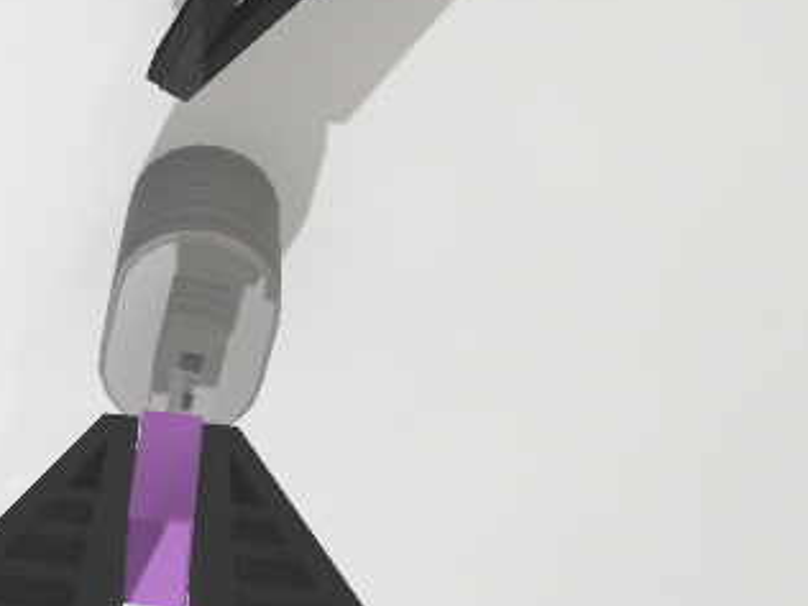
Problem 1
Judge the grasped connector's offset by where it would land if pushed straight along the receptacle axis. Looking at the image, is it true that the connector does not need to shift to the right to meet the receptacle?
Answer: No

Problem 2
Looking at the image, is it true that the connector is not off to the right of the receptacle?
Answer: Yes

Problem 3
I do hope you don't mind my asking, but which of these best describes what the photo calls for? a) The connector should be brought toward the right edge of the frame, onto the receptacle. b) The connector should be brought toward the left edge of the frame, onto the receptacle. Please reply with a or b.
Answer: a

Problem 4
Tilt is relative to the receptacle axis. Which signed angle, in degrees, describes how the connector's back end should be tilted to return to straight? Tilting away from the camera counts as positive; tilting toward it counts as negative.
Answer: -3°

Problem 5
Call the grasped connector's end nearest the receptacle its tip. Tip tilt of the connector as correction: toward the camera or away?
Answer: As correction, the tip should be tilted 3° away from the camera.

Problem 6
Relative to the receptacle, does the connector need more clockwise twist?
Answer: Yes.
